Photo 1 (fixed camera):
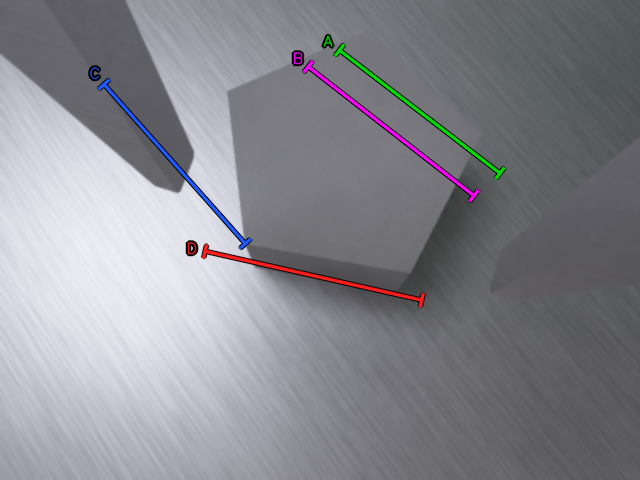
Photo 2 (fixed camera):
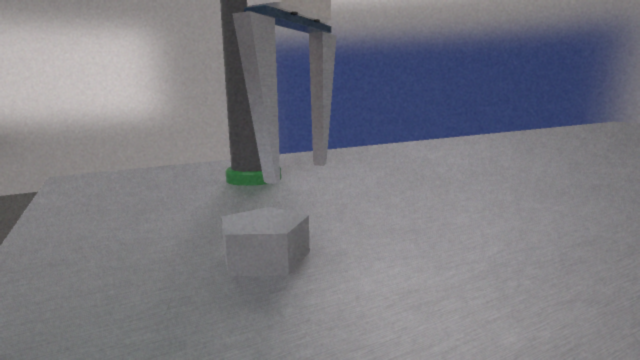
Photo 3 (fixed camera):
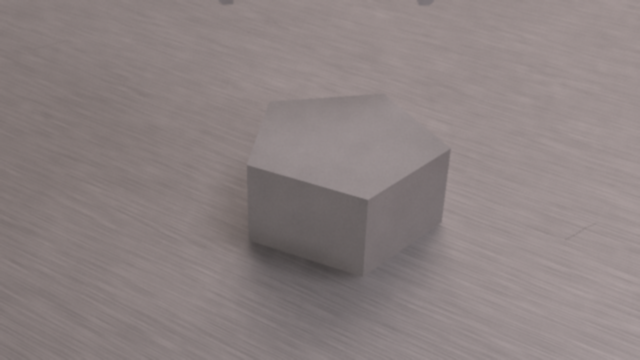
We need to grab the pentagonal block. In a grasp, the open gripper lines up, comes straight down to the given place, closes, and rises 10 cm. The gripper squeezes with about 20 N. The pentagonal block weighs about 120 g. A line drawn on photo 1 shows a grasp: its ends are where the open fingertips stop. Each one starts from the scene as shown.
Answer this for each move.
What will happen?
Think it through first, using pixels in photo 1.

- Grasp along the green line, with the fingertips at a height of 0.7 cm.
Open fingertips: (339, 50) and (500, 173)
Way in: clear.
The fingers overlap it by 2.7 cm from their tips.
They meet a corner or a slope.
That's too steep for friction to hold.
Answer: It slips out as the fingers close.

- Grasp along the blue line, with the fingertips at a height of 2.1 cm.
Open fingertips: (104, 84) and (245, 243)
Way in: a finger hits the pentagonal block at (243, 231).
Answer: A finger hits the pentagonal block on the way in.
